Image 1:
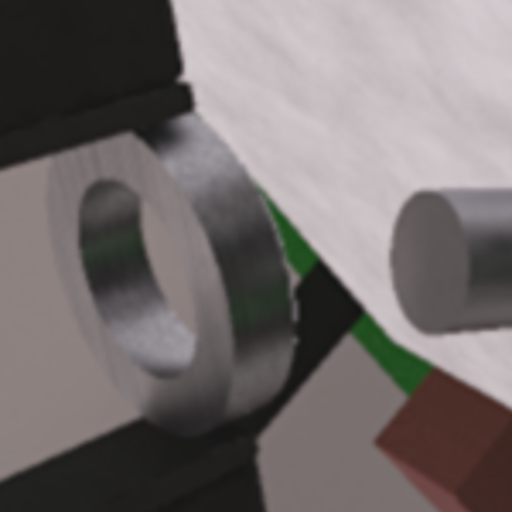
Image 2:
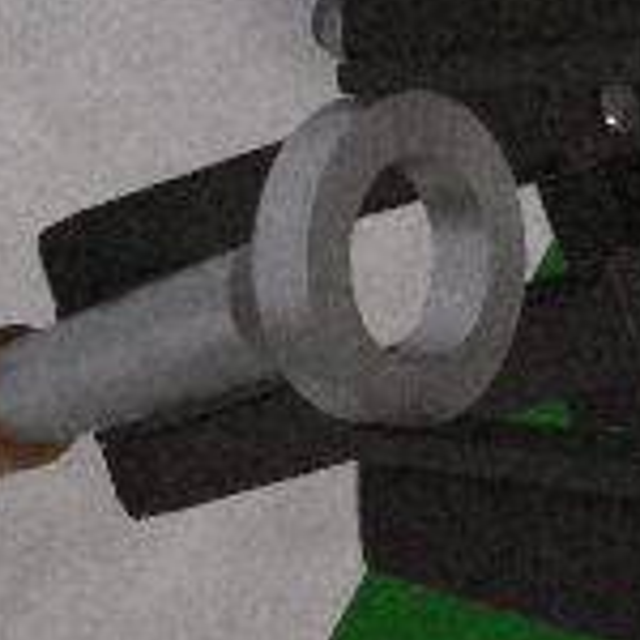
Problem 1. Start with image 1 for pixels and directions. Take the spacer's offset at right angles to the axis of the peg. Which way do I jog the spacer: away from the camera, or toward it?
toward

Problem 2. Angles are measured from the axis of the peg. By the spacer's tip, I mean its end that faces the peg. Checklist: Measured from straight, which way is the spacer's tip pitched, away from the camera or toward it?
The tip is pitched 6° away from the camera.

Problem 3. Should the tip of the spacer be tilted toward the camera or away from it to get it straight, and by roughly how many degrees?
Toward the camera, 6°

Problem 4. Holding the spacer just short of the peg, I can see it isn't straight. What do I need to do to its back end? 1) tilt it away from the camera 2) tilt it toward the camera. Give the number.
1

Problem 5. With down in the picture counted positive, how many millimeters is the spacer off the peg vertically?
-1.2 mm

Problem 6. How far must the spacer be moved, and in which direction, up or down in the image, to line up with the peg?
1.2 mm down

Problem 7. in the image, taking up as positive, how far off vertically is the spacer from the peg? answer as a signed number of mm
+1.2 mm

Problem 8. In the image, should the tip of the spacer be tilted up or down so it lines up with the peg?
down
